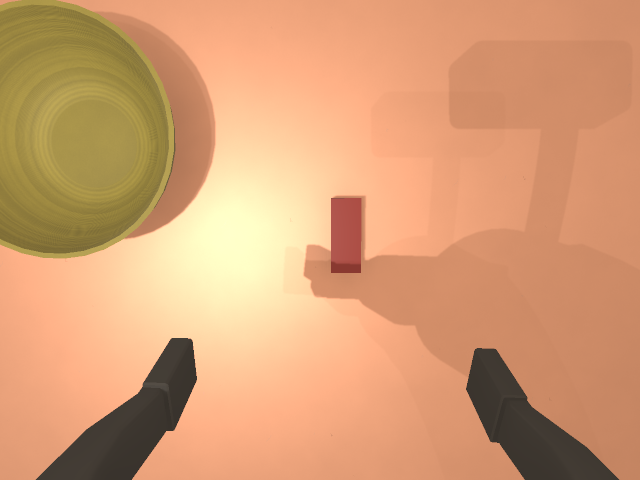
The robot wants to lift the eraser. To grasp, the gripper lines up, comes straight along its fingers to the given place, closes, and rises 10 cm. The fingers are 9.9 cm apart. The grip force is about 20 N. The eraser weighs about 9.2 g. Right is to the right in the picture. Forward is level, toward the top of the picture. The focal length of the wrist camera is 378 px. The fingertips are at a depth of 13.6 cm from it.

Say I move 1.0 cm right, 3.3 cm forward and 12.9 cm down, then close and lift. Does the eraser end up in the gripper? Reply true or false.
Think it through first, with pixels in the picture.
Open fingertips: [271, 233] and [414, 238]
Their height above the table: 0.6 cm
Way in: clear.
The fingers overlap it by 0.8 cm from their tips.
Width at the pads: 1.9 cm
Once gripped, the pads press on it head-on.
Weight: about 9.2 g
Center of mass: [345, 235]
The pads can hold that.
Answer: true
